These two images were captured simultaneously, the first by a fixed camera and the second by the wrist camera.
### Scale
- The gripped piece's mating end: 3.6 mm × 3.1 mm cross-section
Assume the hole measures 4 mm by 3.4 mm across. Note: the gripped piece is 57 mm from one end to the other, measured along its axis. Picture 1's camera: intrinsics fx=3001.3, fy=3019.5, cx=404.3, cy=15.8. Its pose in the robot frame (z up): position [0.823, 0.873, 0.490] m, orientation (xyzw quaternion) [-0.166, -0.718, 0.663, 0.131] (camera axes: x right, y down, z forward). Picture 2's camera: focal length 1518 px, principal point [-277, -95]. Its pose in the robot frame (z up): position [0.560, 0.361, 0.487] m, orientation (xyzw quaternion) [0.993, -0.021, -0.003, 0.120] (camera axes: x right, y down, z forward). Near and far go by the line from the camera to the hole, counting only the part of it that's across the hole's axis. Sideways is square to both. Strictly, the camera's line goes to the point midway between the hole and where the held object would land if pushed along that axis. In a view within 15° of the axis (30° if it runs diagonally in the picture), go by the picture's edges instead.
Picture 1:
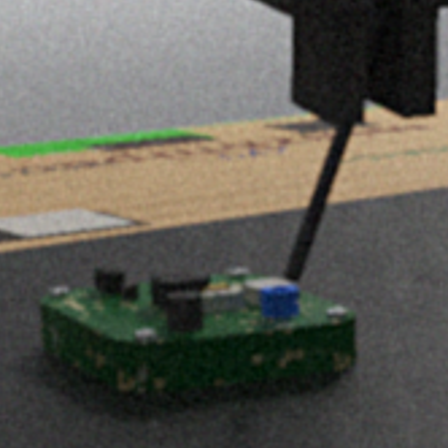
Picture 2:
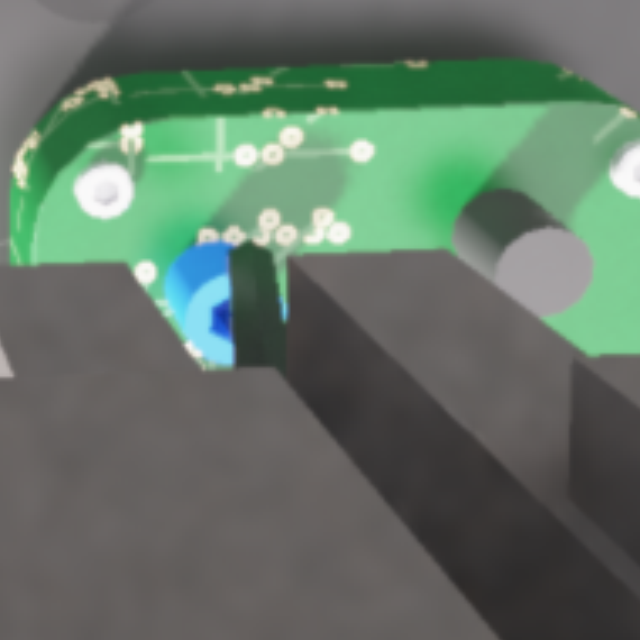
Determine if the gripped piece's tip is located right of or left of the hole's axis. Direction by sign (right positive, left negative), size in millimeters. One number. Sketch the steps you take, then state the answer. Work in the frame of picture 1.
Tip at [290, 279], hole at [279, 288]
Gap along the axis ≈ 2.7 mm
Pushed straight in, it lands at [291, 293]
Its miss has a component of 11.1 px right
Scale that way ≈ 4.86 px/mm
Offset = 11.1 / 4.86 = 2.3 mm
Answer: 2.3
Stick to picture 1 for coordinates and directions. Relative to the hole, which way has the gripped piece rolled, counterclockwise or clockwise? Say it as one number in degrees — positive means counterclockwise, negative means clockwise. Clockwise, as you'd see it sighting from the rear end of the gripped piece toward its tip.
0
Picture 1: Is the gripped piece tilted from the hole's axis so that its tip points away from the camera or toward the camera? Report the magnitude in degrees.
away, 7°
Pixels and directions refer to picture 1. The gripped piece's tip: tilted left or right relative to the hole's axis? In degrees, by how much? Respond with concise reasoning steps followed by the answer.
Tip at [290, 279]
50 mm back along its center line: [371, 52]
If it were straight, that would be at [282, 35]
The difference has a component of 88.1 px right
At about 4.93 px/mm, that's 88.1 / 4.93 = 17.9 mm
Its rear end leans asin(17.9 / 50) = 21° that way, so its tip points left
Answer: left, 21°
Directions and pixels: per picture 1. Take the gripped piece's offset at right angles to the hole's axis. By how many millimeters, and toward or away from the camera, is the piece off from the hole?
5.7 mm toward the camera.
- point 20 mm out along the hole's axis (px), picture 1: [276, 192]
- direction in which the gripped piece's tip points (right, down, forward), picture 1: [-0.33, 0.93, 0.17]
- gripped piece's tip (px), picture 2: [250, 262]
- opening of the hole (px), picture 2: [235, 318]
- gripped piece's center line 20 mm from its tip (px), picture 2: [259, 338]
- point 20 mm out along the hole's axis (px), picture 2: [338, 477]
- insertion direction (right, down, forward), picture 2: [0.00, -0.24, 0.97]
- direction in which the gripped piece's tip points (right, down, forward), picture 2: [0.30, -0.01, 0.95]
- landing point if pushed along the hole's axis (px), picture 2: [238, 245]
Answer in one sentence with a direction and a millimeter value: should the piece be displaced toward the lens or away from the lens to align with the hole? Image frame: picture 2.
It should be displaced 5.2 mm away from the lens.
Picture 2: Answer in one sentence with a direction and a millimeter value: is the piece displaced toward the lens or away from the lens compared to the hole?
It is displaced 5.2 mm toward the lens.
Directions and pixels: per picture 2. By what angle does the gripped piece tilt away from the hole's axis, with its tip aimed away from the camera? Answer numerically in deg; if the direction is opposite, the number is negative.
21
